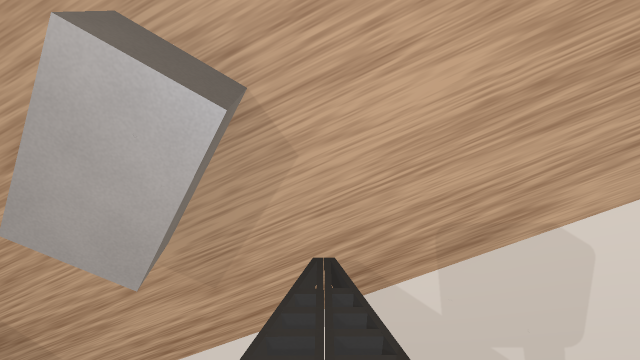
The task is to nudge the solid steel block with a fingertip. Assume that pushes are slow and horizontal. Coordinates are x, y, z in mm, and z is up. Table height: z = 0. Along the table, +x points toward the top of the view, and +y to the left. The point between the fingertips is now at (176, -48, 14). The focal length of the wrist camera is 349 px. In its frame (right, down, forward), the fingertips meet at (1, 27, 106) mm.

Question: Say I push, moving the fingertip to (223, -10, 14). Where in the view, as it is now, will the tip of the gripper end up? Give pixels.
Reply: (167, 117)

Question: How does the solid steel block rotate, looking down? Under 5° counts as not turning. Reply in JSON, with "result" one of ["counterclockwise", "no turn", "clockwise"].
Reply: {"result": "counterclockwise"}

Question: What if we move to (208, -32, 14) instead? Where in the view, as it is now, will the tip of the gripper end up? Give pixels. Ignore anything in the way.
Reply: (261, 172)

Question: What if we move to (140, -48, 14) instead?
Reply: (323, 349)

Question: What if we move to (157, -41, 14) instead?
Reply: (300, 313)

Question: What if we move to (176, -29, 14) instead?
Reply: (260, 267)
